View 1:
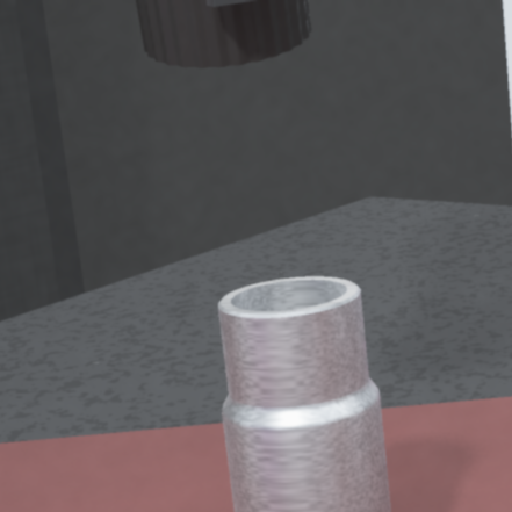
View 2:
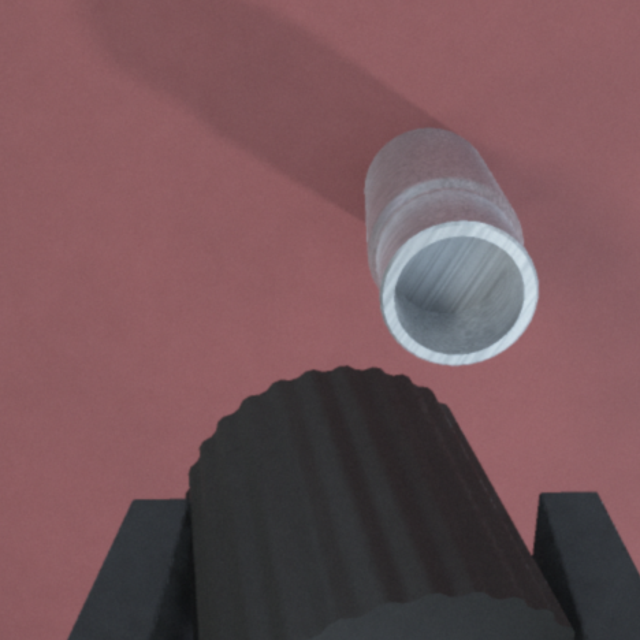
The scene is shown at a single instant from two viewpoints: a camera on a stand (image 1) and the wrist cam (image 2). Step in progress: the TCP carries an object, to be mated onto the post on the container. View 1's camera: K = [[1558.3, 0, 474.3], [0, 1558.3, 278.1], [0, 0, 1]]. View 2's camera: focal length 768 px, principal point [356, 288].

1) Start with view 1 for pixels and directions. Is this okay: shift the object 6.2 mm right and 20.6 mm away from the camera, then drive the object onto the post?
Not yet. That move goes the wrong way. Tilt the object's rear end 14 degrees away from the camera, pivoting on its leading end. Shift the object 6.2 mm right and 20.6 mm toward the camera. Then push it straight on.
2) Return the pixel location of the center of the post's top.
[289, 294]
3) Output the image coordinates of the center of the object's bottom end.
[228, 38]
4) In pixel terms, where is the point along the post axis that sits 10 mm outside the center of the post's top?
[283, 245]
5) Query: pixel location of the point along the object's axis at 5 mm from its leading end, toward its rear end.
[224, 14]
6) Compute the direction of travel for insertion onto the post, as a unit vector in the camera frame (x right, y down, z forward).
[0.08, 0.96, 0.25]
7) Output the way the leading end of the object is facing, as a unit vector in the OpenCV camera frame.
[0.07, 0.88, 0.48]
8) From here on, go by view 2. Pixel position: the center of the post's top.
[459, 297]
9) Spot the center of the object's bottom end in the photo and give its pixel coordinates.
[330, 484]
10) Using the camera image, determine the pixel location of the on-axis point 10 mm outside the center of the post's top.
[466, 322]
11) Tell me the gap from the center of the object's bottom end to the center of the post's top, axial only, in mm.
49.5 mm
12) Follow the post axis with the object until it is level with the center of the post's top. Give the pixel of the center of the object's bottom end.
[338, 307]
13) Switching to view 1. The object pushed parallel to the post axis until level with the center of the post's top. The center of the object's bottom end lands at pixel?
[255, 273]
